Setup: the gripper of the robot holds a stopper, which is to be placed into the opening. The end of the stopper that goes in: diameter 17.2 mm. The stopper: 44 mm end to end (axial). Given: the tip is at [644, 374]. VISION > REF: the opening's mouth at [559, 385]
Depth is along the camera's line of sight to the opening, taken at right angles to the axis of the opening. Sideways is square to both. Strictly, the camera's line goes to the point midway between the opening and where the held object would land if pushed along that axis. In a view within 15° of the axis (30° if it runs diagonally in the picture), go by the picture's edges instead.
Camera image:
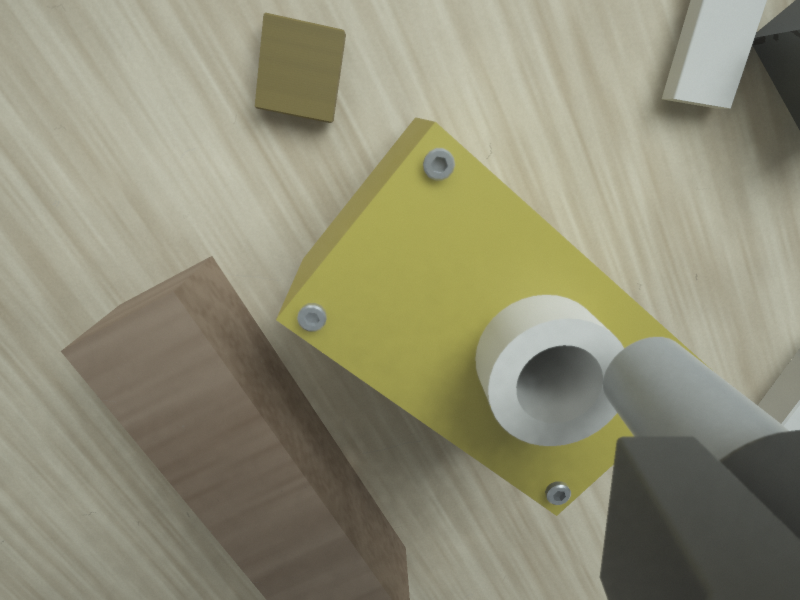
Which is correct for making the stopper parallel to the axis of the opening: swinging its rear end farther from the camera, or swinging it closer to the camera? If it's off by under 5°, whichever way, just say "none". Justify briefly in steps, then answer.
Tip at [644, 374]
30 mm back along its center line: [772, 507]
If it were straight, that would be at [761, 488]
The difference has a component of 25.2 px farther from the camera
At about 5.9 px/mm, that's 25.2 / 5.9 = 4.3 mm
Its rear end leans asin(4.3 / 30) = 8° that way, so its tip points closer to the camera
Answer: closer
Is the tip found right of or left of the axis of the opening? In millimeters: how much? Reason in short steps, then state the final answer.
Tip at [644, 374], opening at [559, 385]
Gap along the axis ≈ 9.6 mm
Pushed straight in, it lands at [620, 351]
Its miss has a component of 68.6 px right
Scale that way ≈ 5.19 px/mm
Offset = 68.6 / 5.19 = 13.2 mm
Answer: right, 13.2 mm
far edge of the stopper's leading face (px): [663, 399]
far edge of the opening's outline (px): [584, 413]
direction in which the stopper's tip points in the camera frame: [-0.14, -0.44, 0.89]
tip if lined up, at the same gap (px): [577, 411]
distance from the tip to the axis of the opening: 13.4 mm
